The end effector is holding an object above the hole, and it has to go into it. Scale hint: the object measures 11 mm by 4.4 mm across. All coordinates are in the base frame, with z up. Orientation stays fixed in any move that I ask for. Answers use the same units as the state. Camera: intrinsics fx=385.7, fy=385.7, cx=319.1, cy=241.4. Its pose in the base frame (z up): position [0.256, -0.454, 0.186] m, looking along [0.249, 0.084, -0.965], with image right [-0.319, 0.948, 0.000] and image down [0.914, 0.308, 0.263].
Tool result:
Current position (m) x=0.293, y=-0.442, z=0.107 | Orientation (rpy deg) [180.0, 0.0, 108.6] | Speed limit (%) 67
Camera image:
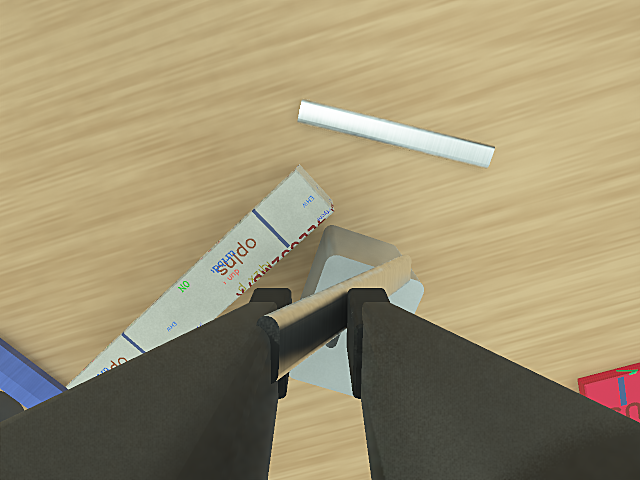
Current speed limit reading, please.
67%
